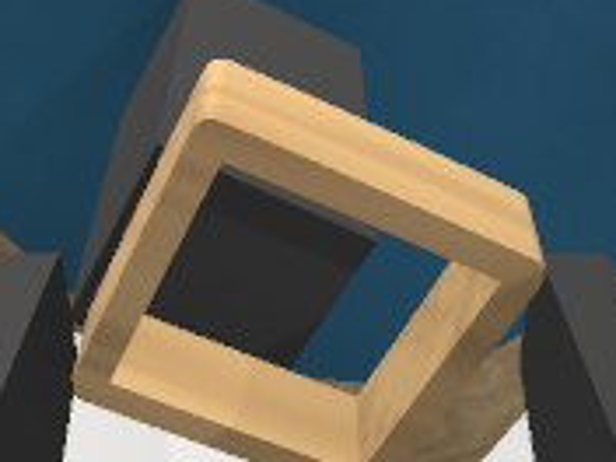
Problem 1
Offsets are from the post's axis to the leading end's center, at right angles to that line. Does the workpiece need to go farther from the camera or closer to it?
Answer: Farther from the camera, by 3.6 mm.
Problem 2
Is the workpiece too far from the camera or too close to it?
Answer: Too close to the camera, by 3.6 mm.
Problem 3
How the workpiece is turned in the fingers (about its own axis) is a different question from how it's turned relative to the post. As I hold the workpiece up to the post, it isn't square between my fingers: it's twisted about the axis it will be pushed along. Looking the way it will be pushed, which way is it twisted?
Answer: Clockwise
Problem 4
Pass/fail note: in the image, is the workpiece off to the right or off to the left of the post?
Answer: Off to the right
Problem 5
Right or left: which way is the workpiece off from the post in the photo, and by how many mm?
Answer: Right, 8.3 mm
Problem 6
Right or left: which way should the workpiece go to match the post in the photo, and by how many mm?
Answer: Left, 8.3 mm
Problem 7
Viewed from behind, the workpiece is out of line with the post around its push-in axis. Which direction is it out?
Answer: Counterclockwise
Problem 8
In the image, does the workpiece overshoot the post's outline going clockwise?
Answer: No.
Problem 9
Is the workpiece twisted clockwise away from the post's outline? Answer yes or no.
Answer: No
